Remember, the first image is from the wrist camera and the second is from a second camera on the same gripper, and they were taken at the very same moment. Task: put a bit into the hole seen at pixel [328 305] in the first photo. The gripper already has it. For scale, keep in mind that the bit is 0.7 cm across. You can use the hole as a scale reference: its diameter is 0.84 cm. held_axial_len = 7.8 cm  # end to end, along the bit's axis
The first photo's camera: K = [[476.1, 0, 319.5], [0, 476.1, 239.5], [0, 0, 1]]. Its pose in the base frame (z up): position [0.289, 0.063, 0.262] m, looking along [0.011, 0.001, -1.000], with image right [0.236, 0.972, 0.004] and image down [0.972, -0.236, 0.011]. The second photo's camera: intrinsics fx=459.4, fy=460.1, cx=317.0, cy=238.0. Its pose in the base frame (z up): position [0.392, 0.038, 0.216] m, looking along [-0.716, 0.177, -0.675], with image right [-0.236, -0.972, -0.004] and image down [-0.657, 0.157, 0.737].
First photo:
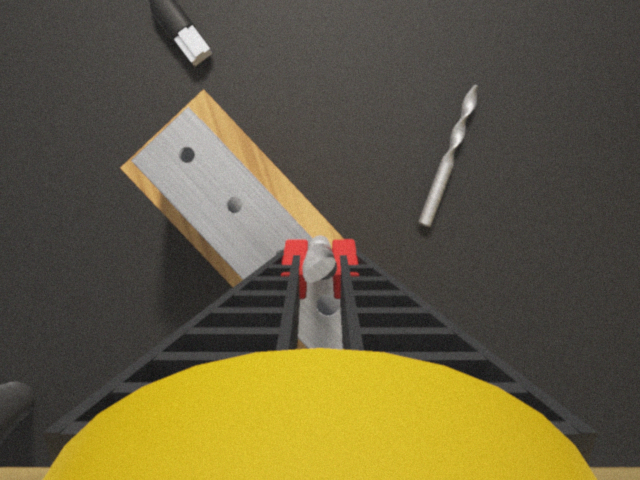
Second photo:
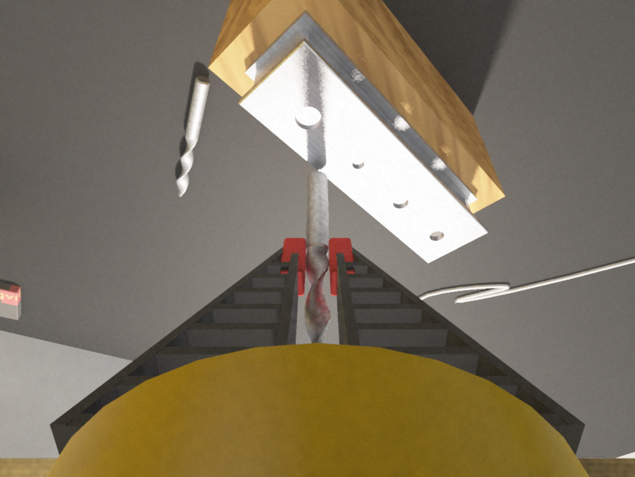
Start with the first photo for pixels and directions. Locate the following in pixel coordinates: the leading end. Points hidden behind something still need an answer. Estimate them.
(320, 245)
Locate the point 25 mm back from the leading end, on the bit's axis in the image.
(320, 250)
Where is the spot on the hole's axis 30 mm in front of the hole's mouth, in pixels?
(330, 320)
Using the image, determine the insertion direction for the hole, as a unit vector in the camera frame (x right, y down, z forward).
[0.00, -0.01, 1.00]
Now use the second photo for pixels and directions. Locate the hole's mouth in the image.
(308, 118)
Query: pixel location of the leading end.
(317, 177)
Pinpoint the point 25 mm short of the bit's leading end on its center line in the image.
(317, 228)
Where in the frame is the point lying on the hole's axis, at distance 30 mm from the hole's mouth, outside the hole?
(306, 181)
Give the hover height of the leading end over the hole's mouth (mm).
2.8
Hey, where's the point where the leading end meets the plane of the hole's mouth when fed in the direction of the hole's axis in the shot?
(317, 172)
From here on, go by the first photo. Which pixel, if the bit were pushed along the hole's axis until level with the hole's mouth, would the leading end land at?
(319, 245)
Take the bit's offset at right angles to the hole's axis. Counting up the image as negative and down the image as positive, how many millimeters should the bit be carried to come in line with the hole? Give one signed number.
+21.7 mm
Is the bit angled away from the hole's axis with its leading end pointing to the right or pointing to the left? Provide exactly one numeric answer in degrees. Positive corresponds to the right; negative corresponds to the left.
0.2
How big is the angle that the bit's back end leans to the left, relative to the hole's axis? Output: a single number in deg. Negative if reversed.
0.2
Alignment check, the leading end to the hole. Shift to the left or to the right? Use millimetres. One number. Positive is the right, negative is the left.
2.9
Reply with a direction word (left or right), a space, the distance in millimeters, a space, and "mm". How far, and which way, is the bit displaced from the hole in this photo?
left 2.9 mm
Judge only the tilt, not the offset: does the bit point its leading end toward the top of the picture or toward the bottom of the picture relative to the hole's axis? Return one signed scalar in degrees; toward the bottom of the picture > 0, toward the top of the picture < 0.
-2.2
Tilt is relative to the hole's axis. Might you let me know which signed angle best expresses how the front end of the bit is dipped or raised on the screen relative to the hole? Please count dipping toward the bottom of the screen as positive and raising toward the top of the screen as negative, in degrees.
-2.2°
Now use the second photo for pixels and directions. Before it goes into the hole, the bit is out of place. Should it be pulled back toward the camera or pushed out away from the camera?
Pulled back
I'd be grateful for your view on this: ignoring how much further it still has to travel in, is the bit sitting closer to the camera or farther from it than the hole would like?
farther
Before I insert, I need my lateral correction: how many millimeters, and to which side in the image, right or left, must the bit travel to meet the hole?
3.4 mm, left
